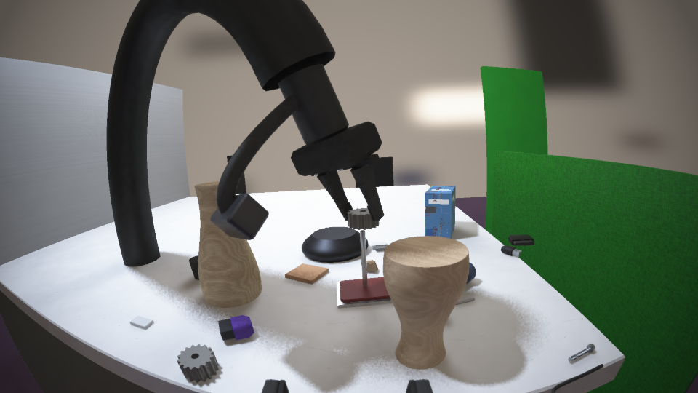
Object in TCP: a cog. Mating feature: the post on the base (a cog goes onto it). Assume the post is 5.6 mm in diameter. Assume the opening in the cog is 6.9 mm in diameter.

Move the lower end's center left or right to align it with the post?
left

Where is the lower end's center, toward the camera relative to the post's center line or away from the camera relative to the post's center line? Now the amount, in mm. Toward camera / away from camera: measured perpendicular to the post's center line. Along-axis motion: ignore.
Unclear from this view: probably between 5.0 mm toward and 10.0 mm away. I'd look again from closer, or from another side.
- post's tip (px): [362, 230]
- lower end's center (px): [363, 225]
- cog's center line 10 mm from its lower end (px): [363, 216]
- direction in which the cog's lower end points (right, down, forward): [0.06, 0.98, 0.16]
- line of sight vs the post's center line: 72.8 degrees
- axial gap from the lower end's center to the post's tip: 6.0 mm
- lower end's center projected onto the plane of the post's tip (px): [364, 231]
